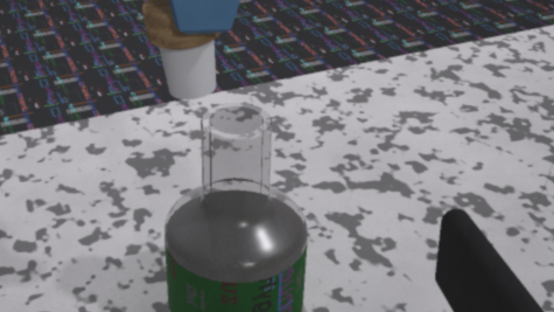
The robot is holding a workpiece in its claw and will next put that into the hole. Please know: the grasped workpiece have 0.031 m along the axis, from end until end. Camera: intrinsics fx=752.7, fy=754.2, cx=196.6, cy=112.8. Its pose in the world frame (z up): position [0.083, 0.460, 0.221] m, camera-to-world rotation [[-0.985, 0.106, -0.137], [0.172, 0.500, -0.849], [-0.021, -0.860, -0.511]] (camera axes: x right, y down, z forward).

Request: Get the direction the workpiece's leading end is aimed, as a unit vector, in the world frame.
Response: [-0.09, 0.03, -1.00]

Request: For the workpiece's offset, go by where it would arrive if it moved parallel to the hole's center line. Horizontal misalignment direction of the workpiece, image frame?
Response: left

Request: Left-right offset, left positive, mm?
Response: 14.6 mm

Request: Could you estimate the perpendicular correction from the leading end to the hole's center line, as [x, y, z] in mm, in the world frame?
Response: [-14.4, 2.9, 0.0]

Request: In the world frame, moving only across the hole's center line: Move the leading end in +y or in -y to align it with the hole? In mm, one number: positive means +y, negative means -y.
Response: 2.9

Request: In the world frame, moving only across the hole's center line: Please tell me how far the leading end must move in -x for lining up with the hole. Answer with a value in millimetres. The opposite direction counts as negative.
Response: 14.4

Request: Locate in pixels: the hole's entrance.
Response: [236, 119]

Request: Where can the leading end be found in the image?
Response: [192, 88]

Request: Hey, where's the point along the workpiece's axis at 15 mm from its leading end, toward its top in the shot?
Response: [187, 47]

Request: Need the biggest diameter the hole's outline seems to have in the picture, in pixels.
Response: 54 px

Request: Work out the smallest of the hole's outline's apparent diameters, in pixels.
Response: 28 px

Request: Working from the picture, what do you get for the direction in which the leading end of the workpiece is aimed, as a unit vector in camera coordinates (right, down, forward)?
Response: [0.12, 0.86, 0.49]

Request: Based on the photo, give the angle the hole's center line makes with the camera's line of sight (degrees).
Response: 59 degrees

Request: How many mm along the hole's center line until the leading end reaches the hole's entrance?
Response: 12.6 mm
